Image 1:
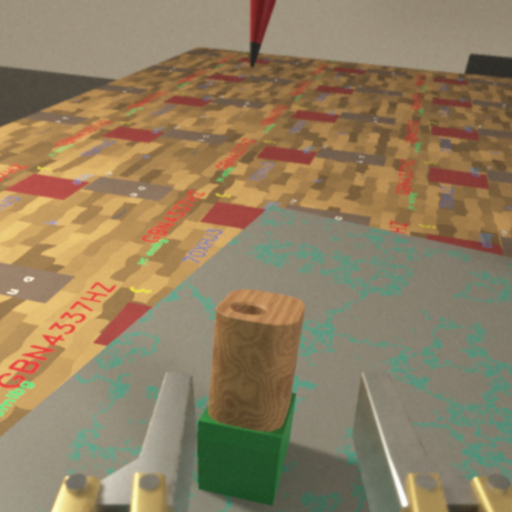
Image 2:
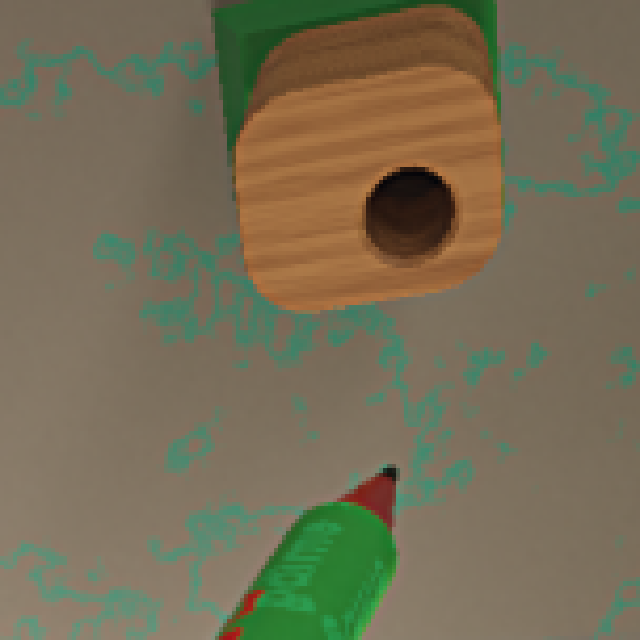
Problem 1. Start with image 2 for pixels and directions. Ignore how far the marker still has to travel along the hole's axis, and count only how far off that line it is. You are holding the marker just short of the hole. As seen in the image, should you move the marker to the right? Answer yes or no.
Yes
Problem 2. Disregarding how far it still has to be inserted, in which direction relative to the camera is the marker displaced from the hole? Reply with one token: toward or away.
away
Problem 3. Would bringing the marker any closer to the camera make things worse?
No
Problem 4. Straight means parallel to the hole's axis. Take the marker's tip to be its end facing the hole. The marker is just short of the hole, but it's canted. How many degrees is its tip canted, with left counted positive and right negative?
-12°
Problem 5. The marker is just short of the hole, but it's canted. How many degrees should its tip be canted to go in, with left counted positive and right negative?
+12°
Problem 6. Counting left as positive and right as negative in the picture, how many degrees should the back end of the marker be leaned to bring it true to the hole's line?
-12°
